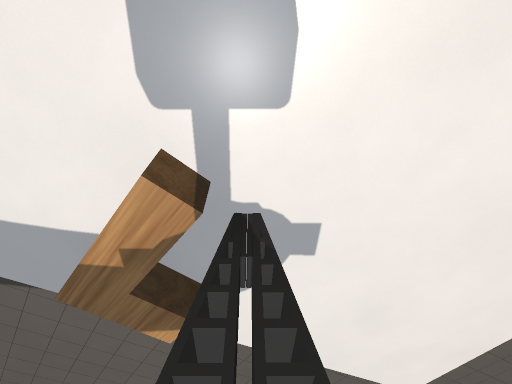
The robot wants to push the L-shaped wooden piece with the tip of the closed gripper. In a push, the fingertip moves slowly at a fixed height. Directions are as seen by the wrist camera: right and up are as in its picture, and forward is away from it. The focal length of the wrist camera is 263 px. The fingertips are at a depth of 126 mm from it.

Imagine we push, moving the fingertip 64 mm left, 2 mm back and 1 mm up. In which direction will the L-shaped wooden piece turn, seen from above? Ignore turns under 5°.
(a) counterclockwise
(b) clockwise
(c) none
a

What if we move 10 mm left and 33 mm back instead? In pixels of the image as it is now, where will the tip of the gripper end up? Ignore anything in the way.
(215, 240)

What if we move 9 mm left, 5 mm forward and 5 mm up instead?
(229, 215)

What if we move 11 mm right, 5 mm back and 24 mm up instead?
(270, 177)
